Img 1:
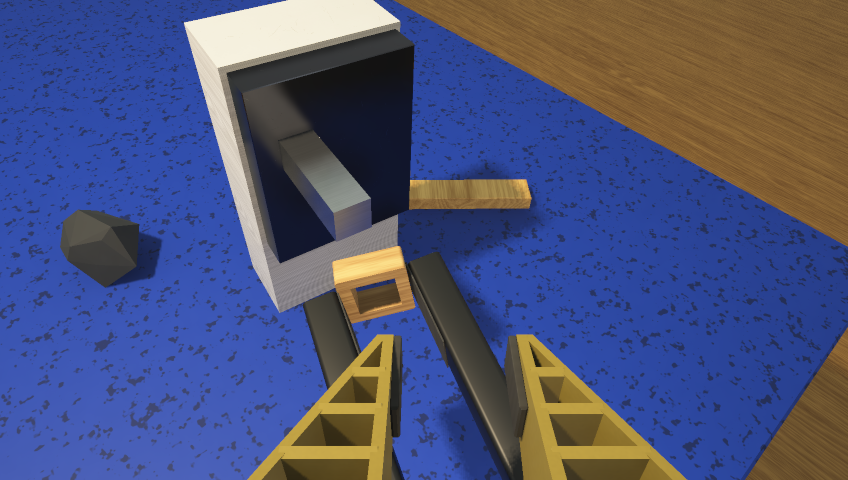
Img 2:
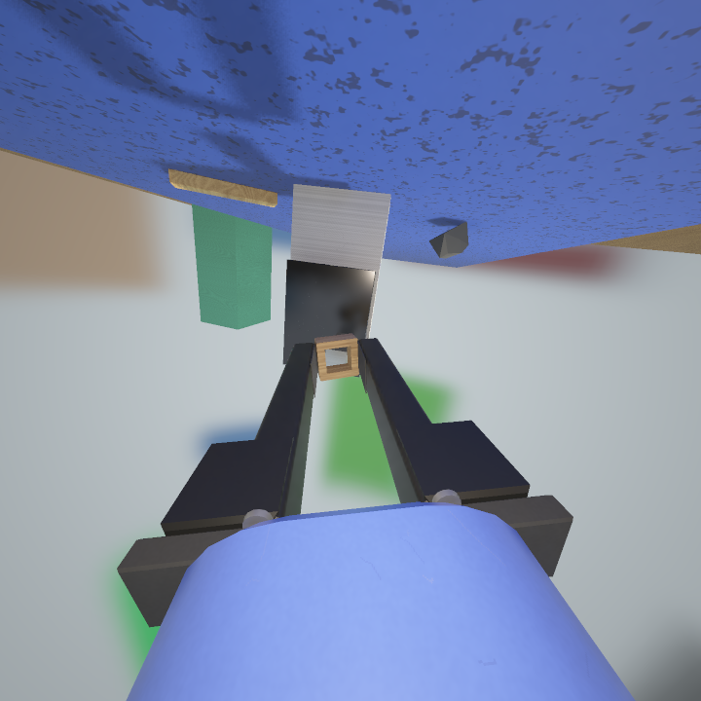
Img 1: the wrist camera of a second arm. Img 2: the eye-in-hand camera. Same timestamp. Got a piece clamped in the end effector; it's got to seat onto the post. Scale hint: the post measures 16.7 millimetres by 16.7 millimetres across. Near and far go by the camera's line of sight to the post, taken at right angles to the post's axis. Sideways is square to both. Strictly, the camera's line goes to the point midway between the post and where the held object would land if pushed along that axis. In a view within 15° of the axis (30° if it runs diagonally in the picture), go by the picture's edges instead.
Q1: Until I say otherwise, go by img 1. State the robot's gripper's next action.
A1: Swing the piece's tail end 20 degrees right and 9 degrees away from the camera, pivoting on its leading end. Turn it 10 degrees clockwise, as seen from its tail end. Move the piece 7.0 mm right and 10.8 mm towards the camera. Then guide it straight on.
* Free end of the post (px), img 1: [353, 220]
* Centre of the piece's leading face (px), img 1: [372, 274]
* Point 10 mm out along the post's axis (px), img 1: [365, 235]
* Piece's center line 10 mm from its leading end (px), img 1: [376, 293]
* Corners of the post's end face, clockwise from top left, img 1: [333, 213], [370, 198], [371, 227], [336, 242]
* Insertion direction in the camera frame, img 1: [-0.55, -0.63, 0.55]
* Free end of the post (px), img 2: [335, 360]
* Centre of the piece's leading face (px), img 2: [335, 353]
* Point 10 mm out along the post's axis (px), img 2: [332, 364]
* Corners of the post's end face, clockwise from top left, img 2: [325, 348], [346, 352], [344, 371], [323, 368]
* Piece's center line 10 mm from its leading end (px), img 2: [338, 359]
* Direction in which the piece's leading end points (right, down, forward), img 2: [-0.24, -0.36, 0.90]
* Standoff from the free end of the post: 19.6 mm
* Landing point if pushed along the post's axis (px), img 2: [339, 345]
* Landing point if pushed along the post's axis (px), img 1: [349, 243]
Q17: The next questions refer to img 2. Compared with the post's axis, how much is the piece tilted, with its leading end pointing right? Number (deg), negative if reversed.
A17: -21
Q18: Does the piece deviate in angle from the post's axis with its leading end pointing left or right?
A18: Left
